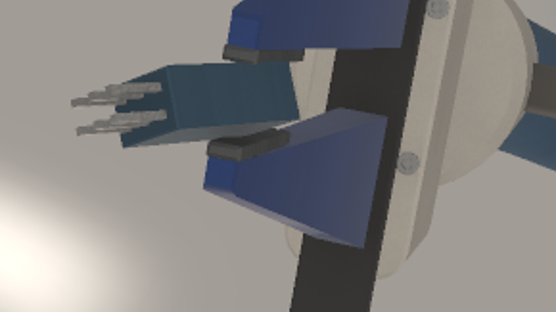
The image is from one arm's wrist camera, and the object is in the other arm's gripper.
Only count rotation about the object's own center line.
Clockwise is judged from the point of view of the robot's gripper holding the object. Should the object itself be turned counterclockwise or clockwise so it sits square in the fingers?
counterclockwise

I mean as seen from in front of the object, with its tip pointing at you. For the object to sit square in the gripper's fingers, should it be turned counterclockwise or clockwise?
clockwise
